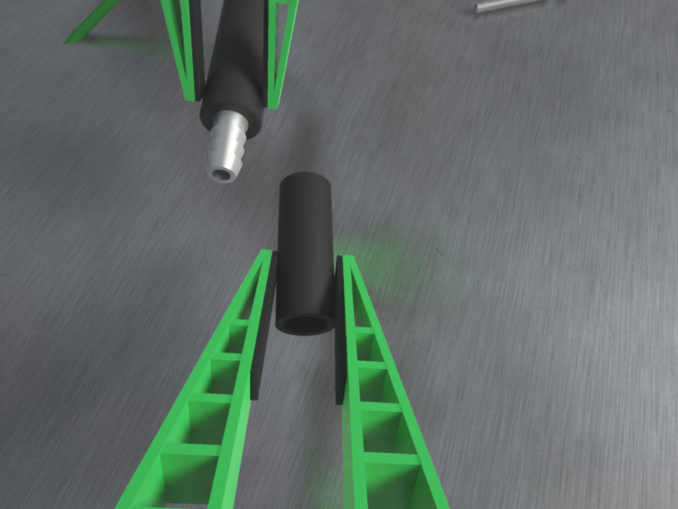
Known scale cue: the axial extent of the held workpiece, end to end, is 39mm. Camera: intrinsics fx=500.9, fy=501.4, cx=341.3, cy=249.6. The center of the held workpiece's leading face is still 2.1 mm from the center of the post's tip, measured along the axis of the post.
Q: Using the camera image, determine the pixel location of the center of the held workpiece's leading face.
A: x=305, y=187
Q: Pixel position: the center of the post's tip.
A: x=221, y=175
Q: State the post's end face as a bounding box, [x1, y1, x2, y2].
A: [206, 166, 236, 183]
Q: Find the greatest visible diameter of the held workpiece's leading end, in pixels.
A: 52 px
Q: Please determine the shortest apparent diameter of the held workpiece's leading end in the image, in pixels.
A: 32 px
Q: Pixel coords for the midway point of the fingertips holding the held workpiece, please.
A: x=306, y=265
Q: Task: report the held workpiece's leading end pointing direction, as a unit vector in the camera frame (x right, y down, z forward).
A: [-0.04, -0.86, 0.50]
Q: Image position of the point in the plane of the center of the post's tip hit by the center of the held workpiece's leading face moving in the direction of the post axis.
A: x=305, y=180
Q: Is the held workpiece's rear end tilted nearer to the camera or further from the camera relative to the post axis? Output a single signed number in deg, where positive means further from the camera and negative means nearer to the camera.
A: -4
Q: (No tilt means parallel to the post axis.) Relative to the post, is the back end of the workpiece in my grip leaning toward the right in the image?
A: Yes
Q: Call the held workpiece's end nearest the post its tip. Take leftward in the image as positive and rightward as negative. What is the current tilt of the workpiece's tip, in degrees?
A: 3°
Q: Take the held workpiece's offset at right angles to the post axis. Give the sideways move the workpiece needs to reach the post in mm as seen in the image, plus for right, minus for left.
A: -22.0 mm
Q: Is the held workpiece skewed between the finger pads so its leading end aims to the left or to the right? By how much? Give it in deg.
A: left, 4 degrees
